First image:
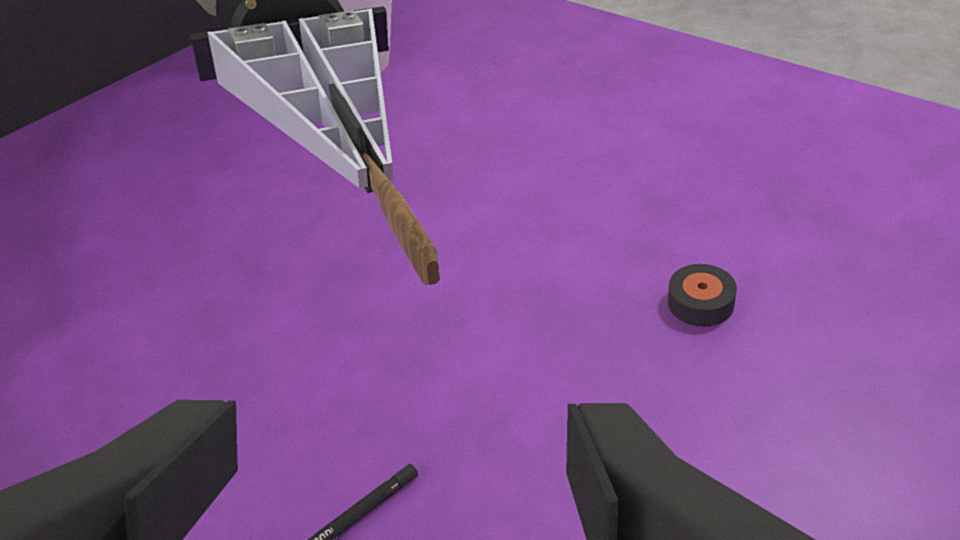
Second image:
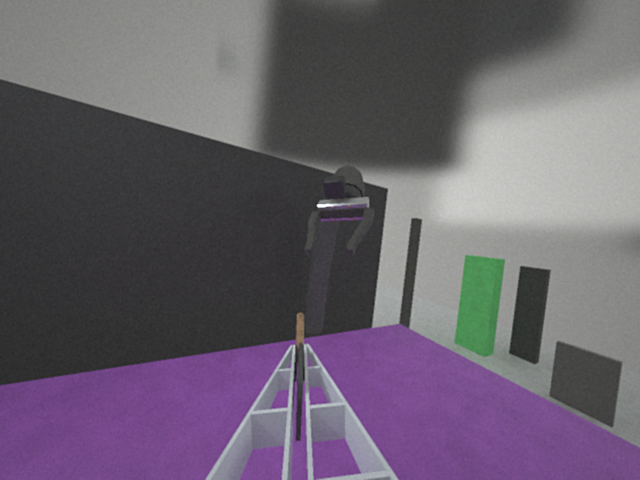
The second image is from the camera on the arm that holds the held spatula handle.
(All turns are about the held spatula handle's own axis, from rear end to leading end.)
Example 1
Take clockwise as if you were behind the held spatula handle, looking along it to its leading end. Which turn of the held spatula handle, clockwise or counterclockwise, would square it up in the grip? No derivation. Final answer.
counterclockwise
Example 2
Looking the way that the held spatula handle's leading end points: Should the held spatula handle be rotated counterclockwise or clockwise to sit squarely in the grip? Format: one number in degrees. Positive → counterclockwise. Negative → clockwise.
4
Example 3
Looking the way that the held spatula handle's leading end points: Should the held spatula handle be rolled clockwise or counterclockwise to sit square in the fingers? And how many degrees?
counterclockwise, 4°
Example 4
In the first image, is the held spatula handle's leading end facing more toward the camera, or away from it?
toward
